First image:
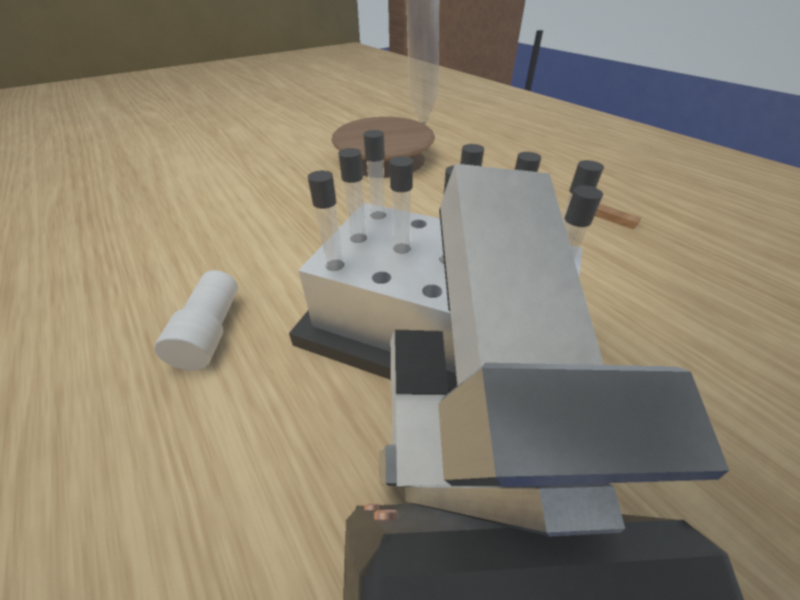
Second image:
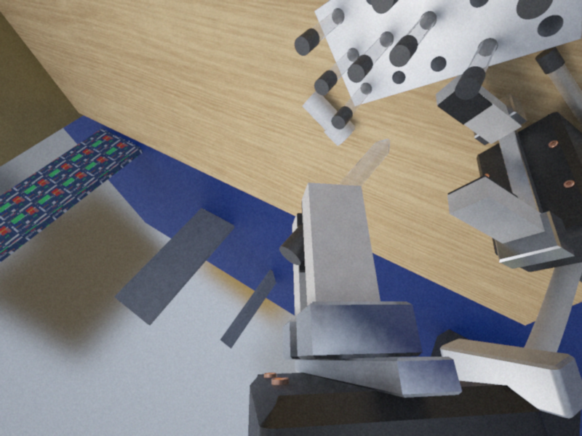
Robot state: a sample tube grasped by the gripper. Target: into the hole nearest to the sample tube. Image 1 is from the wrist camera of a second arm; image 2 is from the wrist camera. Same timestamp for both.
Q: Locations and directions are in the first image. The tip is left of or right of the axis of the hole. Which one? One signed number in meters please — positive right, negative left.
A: -0.007
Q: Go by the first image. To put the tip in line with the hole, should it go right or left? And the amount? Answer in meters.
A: 0.007 m right
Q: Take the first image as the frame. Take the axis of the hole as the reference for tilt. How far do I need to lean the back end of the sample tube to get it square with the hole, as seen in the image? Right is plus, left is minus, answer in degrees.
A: 2.8°
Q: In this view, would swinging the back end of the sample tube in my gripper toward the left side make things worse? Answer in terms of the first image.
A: Yes
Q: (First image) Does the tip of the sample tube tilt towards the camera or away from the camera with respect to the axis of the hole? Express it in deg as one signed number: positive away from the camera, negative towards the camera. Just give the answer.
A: -4.7
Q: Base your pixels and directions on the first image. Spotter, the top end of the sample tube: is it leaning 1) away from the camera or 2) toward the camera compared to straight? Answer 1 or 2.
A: 1
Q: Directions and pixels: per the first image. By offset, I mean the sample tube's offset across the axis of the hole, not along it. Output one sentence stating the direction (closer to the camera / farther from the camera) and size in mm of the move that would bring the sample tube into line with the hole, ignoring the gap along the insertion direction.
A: Move it 3 mm farther from the camera.
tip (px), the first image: (423, 122)
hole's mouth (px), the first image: (432, 291)
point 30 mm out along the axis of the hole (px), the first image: (435, 239)
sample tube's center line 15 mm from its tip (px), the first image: (423, 70)
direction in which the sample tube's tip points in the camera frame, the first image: [0.05, 0.78, 0.63]
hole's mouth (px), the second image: (438, 64)
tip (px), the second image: (388, 140)
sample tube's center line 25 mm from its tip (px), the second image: (365, 166)
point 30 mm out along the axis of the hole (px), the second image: (423, 86)
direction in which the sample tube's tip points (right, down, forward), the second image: [0.61, -0.66, 0.44]
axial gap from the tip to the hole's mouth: 0.078 m
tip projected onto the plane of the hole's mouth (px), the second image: (430, 73)
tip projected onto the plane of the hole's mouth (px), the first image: (417, 294)
